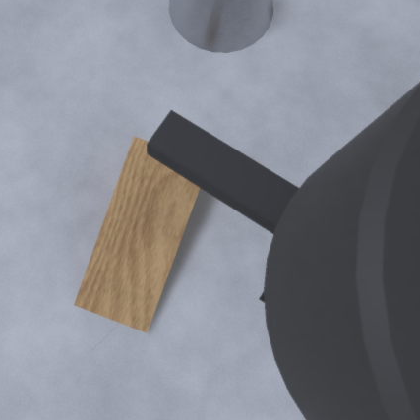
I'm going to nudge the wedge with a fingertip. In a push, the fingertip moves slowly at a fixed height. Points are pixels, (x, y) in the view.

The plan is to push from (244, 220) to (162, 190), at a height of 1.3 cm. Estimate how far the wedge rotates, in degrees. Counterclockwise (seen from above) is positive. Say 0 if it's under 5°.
23
